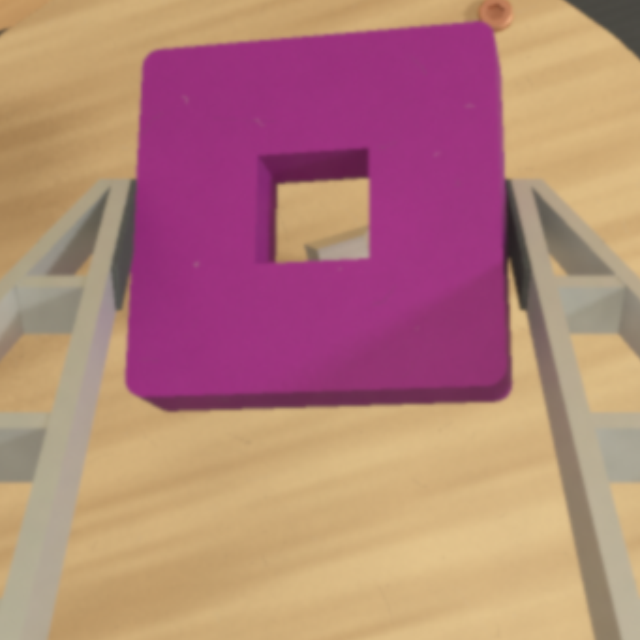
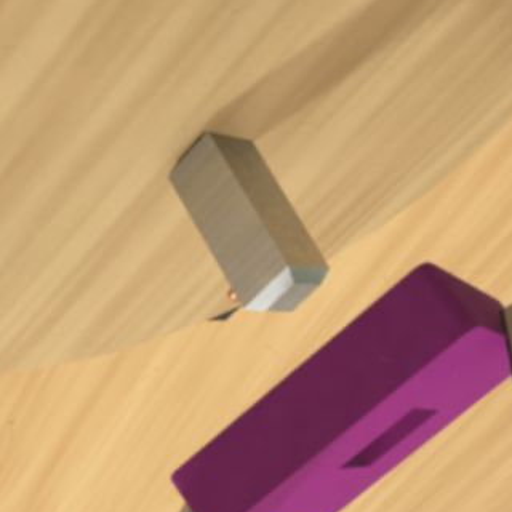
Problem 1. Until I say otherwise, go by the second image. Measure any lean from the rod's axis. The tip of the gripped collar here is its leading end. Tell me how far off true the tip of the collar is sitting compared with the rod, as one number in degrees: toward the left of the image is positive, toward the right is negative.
5°
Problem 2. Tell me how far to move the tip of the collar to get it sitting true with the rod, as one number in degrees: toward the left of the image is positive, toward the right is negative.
-5°
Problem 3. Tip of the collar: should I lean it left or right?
Right.
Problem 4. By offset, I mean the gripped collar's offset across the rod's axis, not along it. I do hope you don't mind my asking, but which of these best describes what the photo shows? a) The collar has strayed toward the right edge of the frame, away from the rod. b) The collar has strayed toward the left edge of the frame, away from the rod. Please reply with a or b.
a
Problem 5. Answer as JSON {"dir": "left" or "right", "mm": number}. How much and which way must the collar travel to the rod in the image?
{"dir": "left", "mm": 0.7}
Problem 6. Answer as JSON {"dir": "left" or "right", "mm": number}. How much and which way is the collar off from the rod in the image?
{"dir": "right", "mm": 0.7}
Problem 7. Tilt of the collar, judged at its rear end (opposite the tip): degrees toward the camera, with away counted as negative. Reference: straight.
-3°
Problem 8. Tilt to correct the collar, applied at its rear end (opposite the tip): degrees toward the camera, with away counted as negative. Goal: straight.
3°
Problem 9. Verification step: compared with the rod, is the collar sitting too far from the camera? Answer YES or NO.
YES
